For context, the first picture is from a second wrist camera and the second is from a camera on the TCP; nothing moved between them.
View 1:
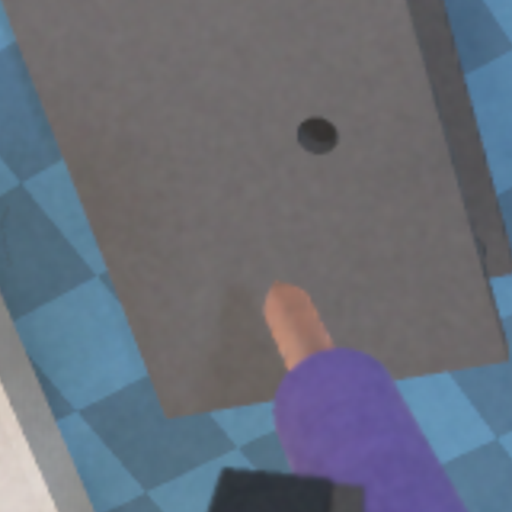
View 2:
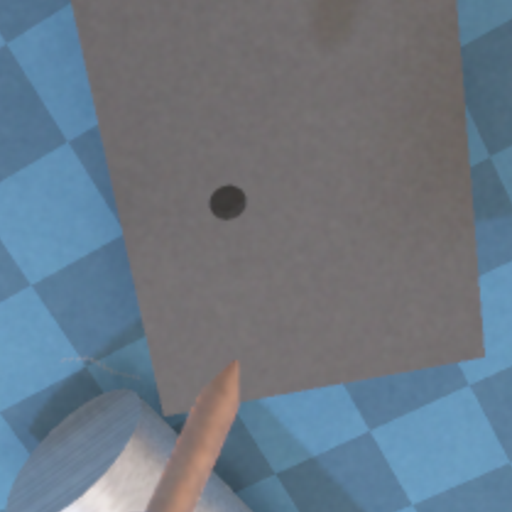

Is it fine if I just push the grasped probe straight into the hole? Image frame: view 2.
Not yet. Swing the grasped probe's back end 20° to the right and 9° nearer to the camera, pivoting on its tip. Move the grasped probe 1.6 mm to the right and 3.7 mm nearer to the camera. Then push it straight in.
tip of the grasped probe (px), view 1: [276, 284]
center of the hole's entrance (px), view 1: [317, 136]
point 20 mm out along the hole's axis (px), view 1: [296, 214]
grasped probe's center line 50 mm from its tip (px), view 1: [371, 481]
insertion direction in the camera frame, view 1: [0.10, -0.51, 0.85]
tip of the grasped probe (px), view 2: [235, 362]
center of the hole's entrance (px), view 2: [228, 202]
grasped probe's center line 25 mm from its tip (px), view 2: [175, 496]
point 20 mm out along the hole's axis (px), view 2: [235, 260]
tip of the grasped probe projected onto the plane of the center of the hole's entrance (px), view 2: [220, 227]
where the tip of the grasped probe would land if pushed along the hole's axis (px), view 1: [322, 109]
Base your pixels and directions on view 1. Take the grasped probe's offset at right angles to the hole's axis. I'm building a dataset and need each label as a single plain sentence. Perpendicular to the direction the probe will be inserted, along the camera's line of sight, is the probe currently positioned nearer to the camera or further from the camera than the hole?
It is positioned nearer to the camera.
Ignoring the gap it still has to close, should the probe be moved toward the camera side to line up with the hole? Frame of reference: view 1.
No
